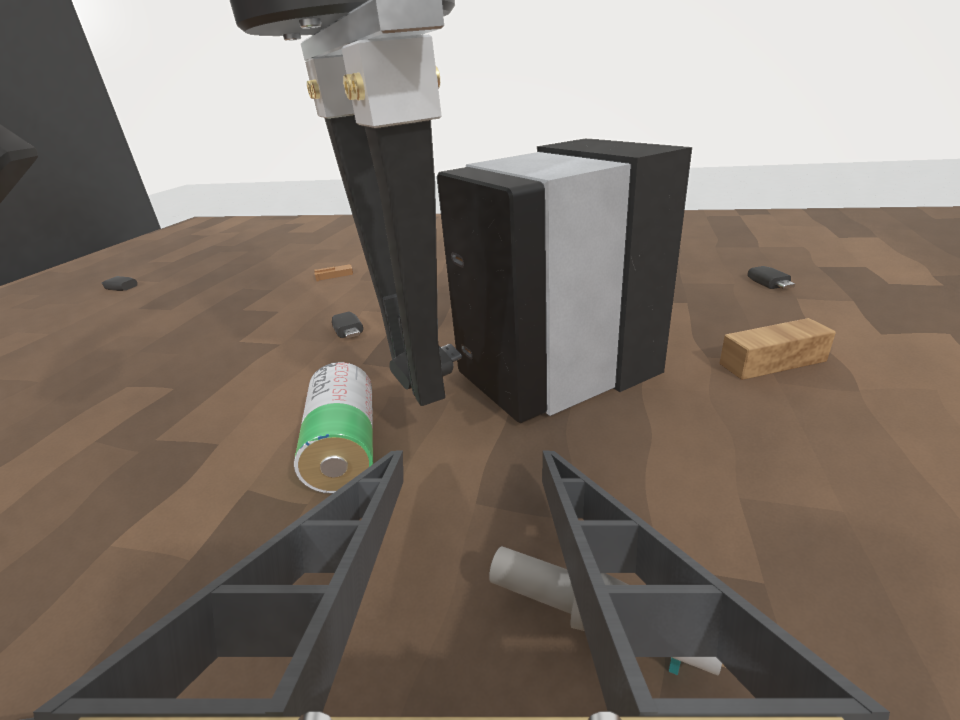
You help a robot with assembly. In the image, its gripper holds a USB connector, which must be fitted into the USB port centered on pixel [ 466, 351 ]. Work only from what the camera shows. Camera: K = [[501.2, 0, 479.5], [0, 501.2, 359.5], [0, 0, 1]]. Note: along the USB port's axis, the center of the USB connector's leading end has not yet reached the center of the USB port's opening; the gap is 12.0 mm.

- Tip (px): [455, 351]
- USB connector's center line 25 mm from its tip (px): [404, 372]
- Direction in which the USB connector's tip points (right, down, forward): [0.74, -0.33, 0.59]
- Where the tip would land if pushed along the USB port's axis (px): [481, 342]
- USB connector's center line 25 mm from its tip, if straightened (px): [398, 370]
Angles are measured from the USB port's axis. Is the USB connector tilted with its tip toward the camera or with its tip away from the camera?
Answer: It's tilted 12° with its tip away from the camera.
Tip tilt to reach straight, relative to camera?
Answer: 12° toward the camera.
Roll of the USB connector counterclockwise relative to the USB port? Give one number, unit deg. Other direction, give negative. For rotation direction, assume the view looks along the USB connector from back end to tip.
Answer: -24
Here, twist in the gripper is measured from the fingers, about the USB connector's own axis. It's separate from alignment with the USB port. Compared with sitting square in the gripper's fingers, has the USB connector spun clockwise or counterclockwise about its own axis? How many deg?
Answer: Clockwise, 23 degrees
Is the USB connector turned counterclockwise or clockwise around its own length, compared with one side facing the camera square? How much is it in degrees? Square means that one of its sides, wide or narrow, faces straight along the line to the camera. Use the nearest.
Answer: Counterclockwise, 33 degrees
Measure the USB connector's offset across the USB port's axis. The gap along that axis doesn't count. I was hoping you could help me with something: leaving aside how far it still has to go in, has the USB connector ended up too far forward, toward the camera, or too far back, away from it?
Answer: forward
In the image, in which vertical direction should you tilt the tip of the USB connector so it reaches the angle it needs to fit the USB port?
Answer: Down
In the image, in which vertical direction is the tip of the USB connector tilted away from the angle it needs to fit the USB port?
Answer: Up
